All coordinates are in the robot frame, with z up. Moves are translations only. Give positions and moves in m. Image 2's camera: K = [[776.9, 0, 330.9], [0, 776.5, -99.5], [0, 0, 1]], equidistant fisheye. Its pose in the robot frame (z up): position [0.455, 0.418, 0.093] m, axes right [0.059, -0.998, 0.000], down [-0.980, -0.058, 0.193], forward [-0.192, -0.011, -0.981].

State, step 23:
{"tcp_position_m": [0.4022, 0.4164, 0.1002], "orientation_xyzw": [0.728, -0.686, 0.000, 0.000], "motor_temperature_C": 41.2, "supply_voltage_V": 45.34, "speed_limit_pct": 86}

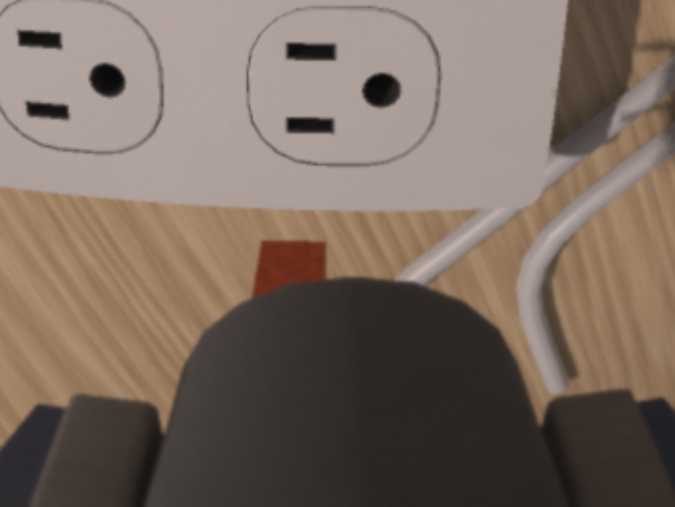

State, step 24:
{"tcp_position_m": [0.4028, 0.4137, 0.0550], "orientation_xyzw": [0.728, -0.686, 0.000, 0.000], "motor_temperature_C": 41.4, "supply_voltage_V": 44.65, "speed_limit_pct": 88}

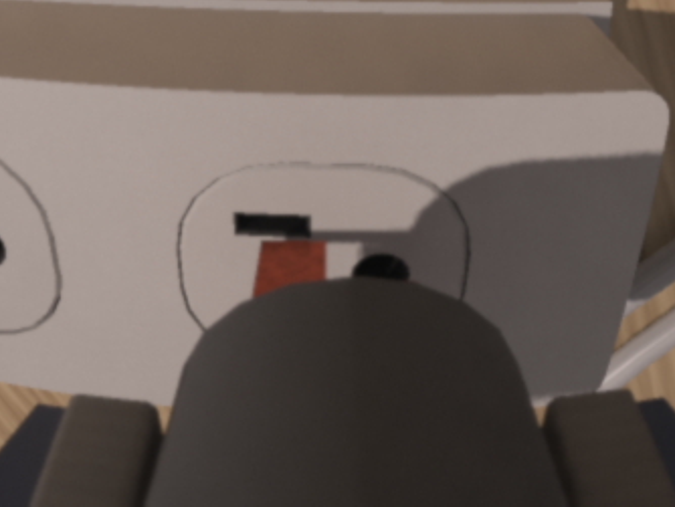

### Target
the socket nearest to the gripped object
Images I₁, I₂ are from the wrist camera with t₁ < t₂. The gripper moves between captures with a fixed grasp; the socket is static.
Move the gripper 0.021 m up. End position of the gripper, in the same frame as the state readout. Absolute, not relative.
[0.4028, 0.4137, 0.0760]
